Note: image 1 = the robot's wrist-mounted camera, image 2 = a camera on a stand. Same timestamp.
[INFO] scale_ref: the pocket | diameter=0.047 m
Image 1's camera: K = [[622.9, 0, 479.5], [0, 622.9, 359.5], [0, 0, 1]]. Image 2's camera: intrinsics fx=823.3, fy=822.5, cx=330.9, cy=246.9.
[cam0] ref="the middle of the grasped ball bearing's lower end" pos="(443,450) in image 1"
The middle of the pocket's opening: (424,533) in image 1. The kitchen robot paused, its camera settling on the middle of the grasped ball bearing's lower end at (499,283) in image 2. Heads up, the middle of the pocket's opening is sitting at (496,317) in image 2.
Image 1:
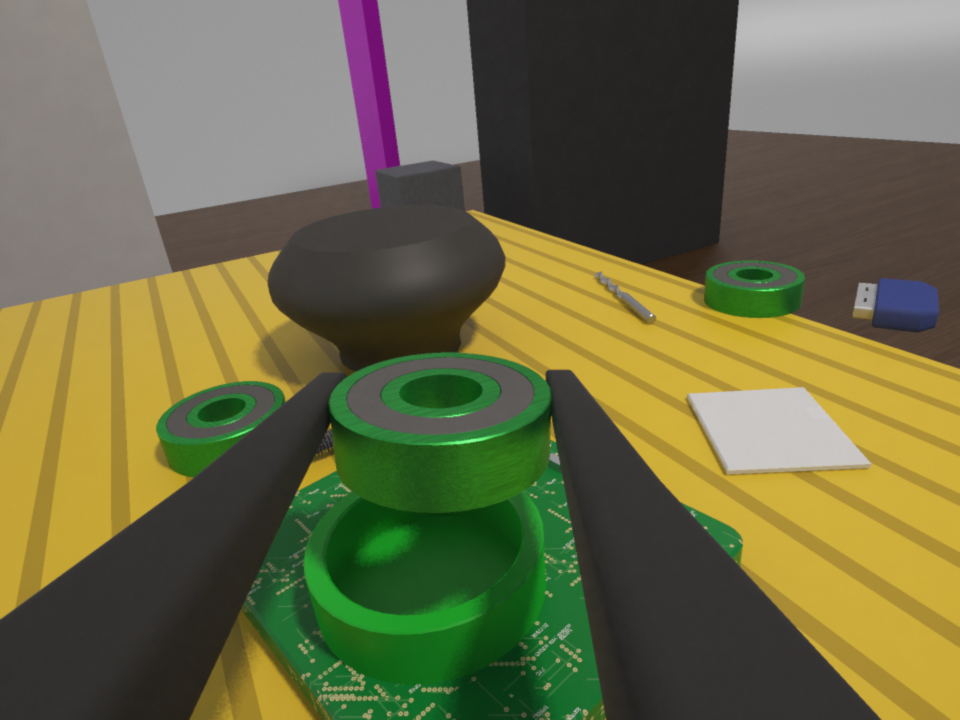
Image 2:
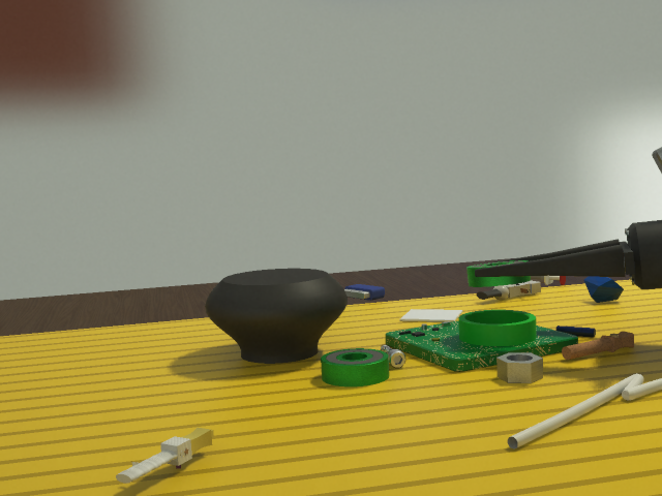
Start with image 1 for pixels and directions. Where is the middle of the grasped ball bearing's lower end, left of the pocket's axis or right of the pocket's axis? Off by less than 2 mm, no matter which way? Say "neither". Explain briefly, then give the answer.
Lower end at (443,450), pocket at (424,533)
Gap along the axis ≈ 24.6 mm
Pushed straight in, it lands at (455,537)
Its miss has a component of 30.1 px right
Scale that way ≈ 4.23 px/mm
Offset = 30.1 / 4.23 = 7.1 mm
So: Right
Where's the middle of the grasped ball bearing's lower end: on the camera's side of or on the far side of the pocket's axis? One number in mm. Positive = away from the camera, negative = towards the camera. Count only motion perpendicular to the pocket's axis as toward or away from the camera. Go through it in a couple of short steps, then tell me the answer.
Image 1: lower end at (443,450), pocket at (424,533)
Image 2: lower end at (499,283), pocket at (496,317)
Let g be the gap along the axis, d the offset away from image 1's camera, and s the offset to the right in image 1
s ≈ 7.1 mm
In image 1 it looks 16.5 mm out along the axis: 0.76 g + 0.65 d - 0.02 s = 16.5
In image 2 it looks 2.6 mm across the axis (right is positive): -1.0 d - 0.06 s = 2.6
Solving: g = 24.5 mm, d = -3.0 mm
So: -3.0
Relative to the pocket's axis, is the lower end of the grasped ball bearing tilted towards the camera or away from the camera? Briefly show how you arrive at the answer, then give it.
If it were straight, the grasped ball bearing would be seen about 56° from end-on
It's seen about 61° from end-on
Its rear end leans 61 - 56 = 5° away from the camera, so its lower end points towards the camera
So: Towards
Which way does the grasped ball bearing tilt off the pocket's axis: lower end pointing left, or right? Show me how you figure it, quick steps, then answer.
Lower end at (443,450)
10 mm back along its center line: (441,409)
If it were straight, that would be at (438,411)
The difference has a component of 4.0 px right
At about 4.72 px/mm, that's 4.0 / 4.72 = 0.8 mm
Its rear end leans asin(0.8 / 10) = 5° that way, so its lower end points left
So: Left
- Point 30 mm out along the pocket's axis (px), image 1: (406,427)
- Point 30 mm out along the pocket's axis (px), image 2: (495,277)
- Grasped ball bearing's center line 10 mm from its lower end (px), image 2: (498,269)
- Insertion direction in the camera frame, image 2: [0.05, 0.99, 0.12]
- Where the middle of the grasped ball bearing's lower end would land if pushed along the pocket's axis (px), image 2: (500,315)
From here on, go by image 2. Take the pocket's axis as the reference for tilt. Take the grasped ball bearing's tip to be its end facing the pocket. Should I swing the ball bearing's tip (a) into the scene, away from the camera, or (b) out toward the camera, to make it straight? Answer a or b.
a
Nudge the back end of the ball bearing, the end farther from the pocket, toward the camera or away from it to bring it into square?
Toward the camera
